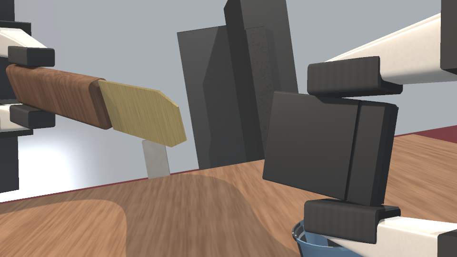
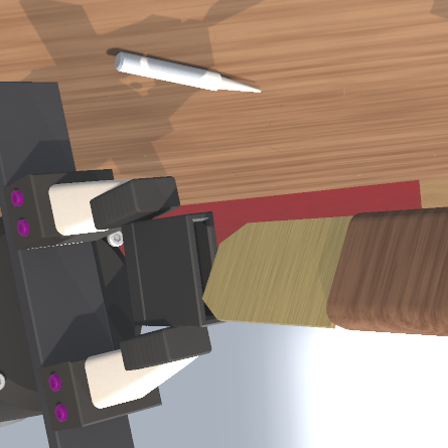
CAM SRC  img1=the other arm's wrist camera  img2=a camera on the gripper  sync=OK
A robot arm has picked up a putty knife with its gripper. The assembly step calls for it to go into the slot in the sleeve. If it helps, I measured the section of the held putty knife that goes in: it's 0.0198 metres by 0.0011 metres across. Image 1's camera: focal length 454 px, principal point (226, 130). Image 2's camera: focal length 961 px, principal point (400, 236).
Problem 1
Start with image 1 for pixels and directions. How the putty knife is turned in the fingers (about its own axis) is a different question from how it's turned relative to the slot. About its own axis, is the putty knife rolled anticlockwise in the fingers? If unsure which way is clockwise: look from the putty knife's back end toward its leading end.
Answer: No
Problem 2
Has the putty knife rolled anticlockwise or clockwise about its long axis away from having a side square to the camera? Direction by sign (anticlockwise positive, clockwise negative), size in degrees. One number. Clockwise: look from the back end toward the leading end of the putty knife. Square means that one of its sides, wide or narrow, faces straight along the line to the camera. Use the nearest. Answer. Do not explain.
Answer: -36
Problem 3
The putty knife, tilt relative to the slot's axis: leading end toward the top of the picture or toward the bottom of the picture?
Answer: Down
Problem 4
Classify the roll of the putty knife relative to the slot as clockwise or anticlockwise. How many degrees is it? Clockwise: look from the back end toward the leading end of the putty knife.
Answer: 28° clockwise
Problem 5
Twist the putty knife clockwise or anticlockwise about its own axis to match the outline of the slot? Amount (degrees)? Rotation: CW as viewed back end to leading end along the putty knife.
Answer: 28° anticlockwise
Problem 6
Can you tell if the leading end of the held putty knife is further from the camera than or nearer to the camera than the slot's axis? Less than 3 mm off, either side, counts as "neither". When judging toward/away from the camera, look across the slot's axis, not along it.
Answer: Nearer
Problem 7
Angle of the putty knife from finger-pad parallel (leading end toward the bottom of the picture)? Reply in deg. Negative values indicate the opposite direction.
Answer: 0
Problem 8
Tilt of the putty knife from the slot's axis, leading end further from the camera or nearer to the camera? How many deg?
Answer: 1° nearer
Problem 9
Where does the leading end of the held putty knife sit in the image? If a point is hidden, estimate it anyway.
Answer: (182, 123)
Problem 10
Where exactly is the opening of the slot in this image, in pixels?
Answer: (274, 135)
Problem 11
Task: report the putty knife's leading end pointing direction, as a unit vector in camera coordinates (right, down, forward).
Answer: [0.73, 0.17, -0.66]
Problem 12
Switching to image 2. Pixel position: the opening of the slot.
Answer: (207, 268)
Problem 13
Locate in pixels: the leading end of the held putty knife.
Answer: (212, 271)
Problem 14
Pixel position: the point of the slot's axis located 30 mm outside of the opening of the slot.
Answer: (282, 264)
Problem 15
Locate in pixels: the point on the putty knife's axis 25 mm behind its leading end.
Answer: (287, 271)
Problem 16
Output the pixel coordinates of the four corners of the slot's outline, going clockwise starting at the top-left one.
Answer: (194, 221), (207, 220), (219, 315), (207, 317)
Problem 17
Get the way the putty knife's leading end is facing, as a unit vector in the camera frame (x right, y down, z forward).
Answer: [-0.69, 0.03, 0.72]
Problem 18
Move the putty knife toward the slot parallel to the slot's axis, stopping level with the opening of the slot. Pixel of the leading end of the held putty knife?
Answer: (152, 275)
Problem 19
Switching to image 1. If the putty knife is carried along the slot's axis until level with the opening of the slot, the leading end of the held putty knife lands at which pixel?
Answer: (245, 136)
